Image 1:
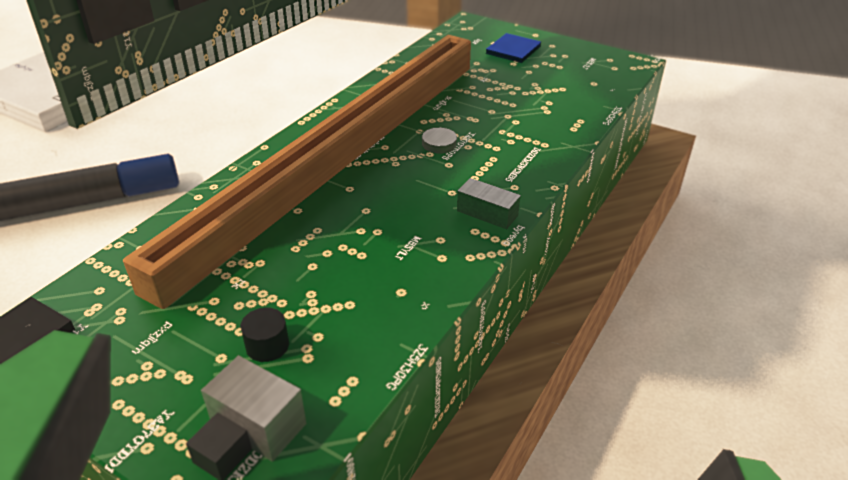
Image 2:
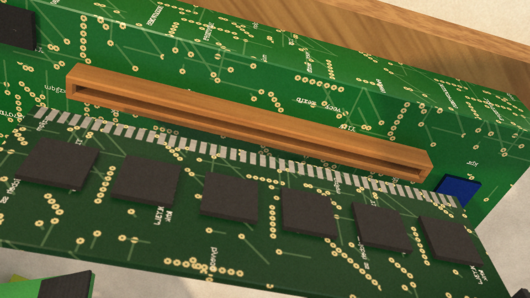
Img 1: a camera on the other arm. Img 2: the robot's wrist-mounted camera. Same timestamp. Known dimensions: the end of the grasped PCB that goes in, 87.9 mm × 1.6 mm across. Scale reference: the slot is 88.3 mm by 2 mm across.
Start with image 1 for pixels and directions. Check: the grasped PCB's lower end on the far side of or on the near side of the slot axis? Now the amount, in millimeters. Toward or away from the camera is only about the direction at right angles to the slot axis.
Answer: 4.4 mm to the far side
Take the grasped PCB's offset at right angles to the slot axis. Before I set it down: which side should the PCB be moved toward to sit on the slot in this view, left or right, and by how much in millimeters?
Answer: Right, 5.5 millimeters
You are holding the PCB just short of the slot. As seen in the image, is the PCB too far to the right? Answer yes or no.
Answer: No
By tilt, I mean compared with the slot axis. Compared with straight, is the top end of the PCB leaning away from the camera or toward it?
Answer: Away
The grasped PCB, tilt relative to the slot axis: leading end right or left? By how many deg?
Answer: 0 degrees
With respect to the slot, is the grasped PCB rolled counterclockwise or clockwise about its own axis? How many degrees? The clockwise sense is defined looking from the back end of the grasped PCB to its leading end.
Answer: 0 degrees
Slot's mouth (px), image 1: [336, 124]
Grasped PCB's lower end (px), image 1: [294, 24]
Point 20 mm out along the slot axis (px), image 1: [327, 18]
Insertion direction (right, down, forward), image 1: [-0.01, 0.77, 0.64]
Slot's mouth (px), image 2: [257, 134]
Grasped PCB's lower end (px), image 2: [261, 156]
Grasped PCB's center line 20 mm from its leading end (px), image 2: [262, 231]
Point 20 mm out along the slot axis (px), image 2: [253, 189]
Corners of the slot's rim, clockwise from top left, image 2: [82, 88], [416, 170], [412, 175], [82, 95]
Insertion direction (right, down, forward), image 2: [0.03, -0.60, 0.80]
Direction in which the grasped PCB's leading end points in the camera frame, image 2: [0.00, -0.60, 0.80]
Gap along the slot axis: 17.5 mm
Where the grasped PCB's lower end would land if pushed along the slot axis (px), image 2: [264, 110]
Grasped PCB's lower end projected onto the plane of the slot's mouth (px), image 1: [305, 114]
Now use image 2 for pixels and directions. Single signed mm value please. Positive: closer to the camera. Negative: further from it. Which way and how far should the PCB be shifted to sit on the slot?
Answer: -7.0
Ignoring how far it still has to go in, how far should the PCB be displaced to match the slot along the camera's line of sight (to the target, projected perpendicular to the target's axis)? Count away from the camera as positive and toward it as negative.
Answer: +7.0 mm
